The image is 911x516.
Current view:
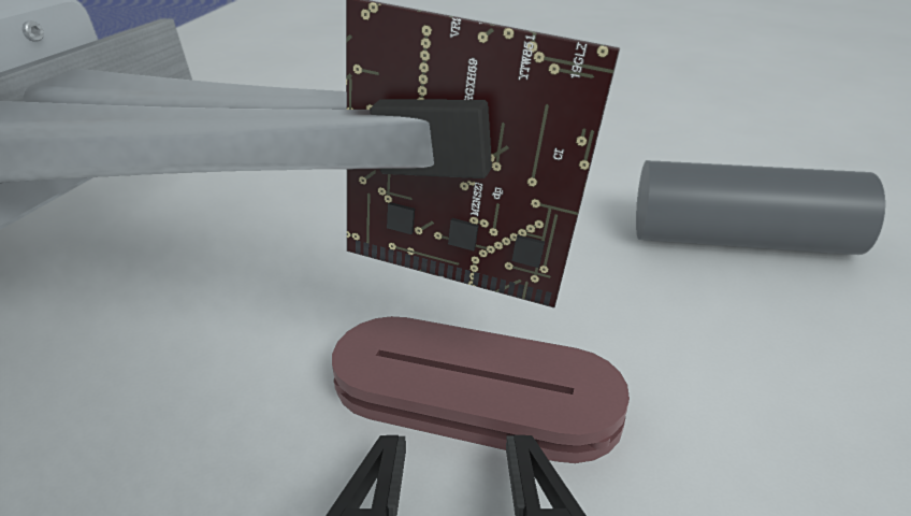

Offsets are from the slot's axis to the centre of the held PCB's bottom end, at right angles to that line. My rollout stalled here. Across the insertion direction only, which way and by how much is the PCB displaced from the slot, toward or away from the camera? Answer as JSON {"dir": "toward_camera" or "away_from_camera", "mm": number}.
{"dir": "away_from_camera", "mm": 2}
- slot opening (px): (471, 371)
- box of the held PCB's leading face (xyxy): [348, 248, 553, 308]
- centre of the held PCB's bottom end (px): (448, 277)
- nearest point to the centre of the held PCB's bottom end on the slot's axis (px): (471, 282)
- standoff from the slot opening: 26 mm
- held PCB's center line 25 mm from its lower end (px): (459, 178)
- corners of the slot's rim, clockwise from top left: (378, 349), (574, 388), (572, 394), (375, 355)
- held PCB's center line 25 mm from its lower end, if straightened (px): (445, 175)
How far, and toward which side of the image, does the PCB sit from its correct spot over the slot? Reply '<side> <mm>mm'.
left 5mm
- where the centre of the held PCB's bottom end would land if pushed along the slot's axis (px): (450, 365)
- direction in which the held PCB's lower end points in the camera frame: [-0.10, 0.81, 0.58]
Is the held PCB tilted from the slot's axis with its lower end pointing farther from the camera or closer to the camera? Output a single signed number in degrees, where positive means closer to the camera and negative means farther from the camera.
-2.1
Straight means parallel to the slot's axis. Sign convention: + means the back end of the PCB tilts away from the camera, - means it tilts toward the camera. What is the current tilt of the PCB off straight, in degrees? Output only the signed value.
-2.1
